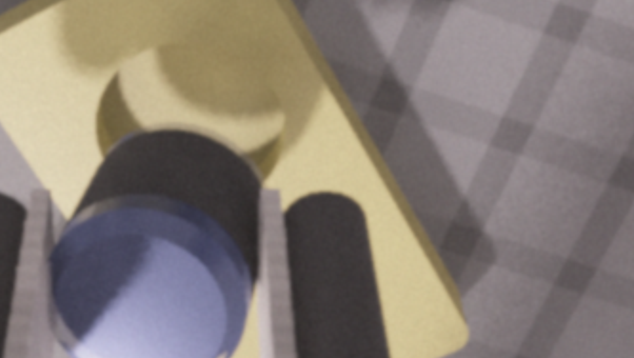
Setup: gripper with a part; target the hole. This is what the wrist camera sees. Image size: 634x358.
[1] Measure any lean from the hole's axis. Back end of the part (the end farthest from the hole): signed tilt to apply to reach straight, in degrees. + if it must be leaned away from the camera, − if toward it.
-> 2°
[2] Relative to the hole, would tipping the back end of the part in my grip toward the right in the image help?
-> Yes
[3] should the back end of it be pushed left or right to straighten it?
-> right
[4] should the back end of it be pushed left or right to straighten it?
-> right
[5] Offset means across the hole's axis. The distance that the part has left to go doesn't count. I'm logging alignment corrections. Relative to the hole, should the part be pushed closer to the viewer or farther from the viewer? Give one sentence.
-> It should be pushed closer to the viewer.
